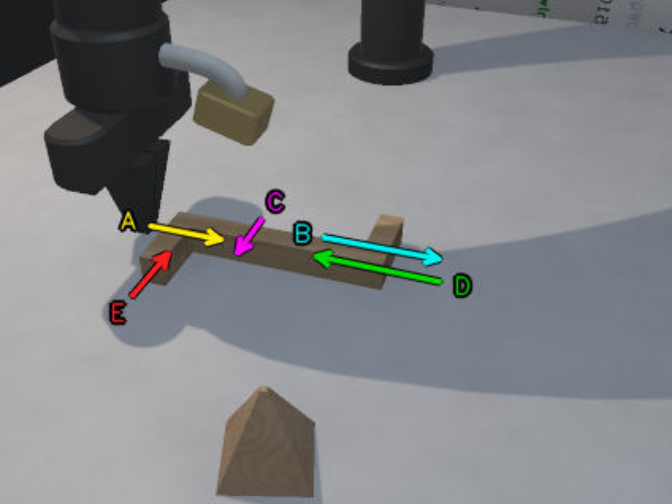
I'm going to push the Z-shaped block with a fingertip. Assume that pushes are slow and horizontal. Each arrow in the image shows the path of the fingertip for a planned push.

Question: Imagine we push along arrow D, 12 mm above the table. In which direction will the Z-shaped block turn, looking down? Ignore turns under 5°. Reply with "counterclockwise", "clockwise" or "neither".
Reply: neither
